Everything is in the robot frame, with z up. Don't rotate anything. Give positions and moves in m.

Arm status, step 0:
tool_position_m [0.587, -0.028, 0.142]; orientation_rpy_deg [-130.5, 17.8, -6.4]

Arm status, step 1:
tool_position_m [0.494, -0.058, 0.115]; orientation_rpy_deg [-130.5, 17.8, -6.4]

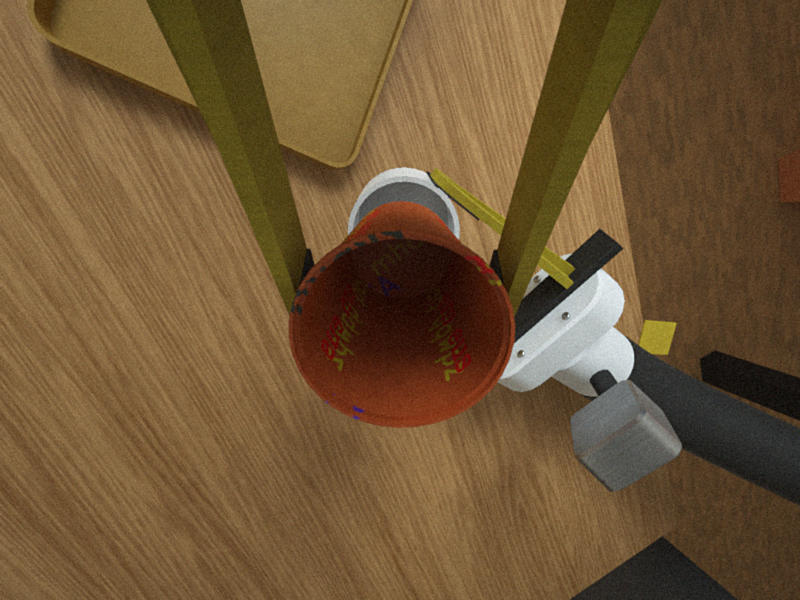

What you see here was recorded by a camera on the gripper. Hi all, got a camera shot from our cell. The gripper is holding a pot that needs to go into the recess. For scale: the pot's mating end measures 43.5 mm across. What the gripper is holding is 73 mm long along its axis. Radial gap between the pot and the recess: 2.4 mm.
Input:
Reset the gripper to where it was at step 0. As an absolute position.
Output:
[0.587, -0.028, 0.142]
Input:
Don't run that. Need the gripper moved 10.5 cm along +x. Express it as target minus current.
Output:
[0.105, 0.000, 0.000]
